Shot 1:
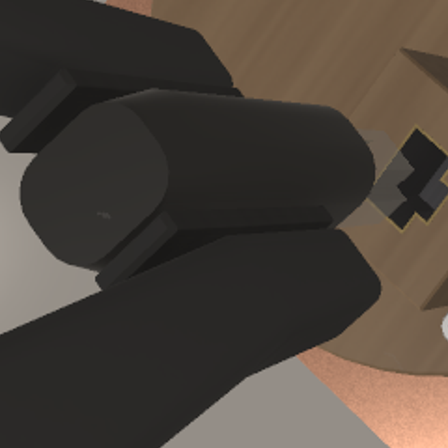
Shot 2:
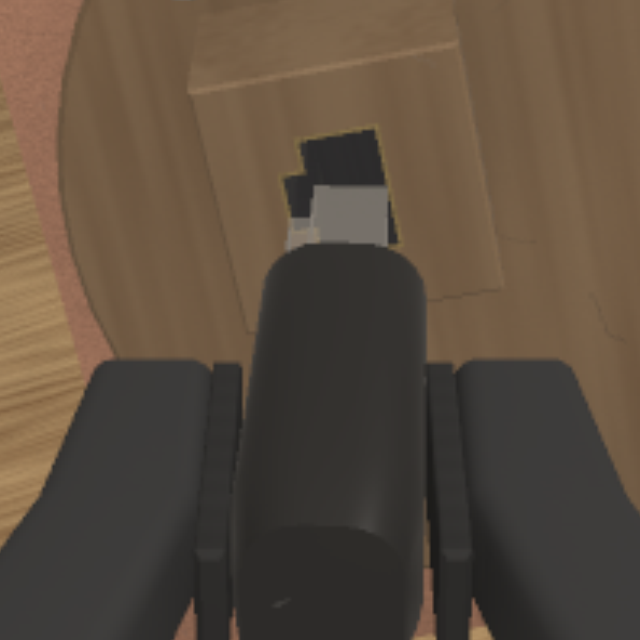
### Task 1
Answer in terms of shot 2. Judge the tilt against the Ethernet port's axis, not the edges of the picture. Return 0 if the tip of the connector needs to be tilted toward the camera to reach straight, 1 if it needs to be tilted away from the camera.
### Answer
1

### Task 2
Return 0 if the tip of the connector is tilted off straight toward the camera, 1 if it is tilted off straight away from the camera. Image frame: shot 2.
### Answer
0

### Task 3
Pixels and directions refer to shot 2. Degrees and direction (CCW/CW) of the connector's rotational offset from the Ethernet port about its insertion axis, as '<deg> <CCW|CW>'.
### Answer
11 CW

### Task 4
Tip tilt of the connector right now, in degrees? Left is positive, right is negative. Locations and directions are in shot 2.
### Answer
-3°

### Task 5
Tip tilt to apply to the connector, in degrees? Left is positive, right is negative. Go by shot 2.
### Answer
+3°

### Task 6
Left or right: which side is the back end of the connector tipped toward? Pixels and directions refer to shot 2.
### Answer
Left
